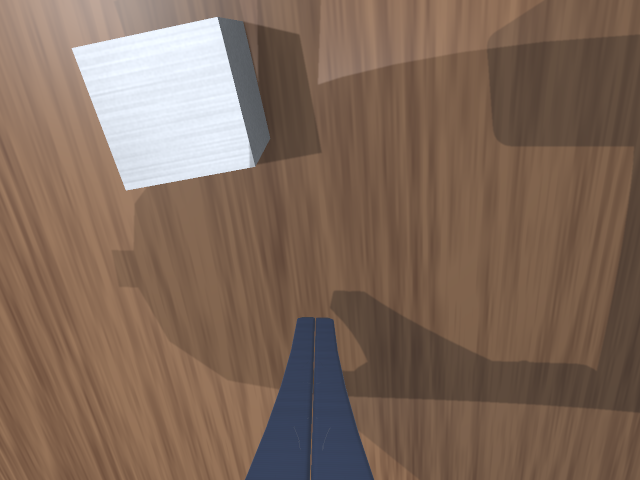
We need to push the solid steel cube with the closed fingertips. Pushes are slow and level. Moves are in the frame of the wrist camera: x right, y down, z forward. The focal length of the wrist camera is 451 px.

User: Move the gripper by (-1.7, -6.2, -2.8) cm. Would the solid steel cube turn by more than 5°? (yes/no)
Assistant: yes
